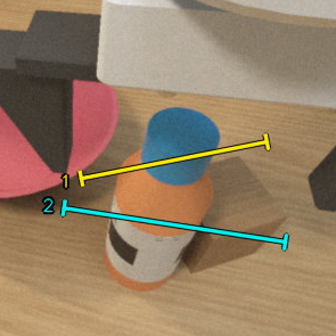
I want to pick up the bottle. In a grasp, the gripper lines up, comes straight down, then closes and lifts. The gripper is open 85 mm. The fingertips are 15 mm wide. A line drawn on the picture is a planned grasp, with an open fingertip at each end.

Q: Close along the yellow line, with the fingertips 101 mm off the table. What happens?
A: It's held firmly, and lifts cleanly.
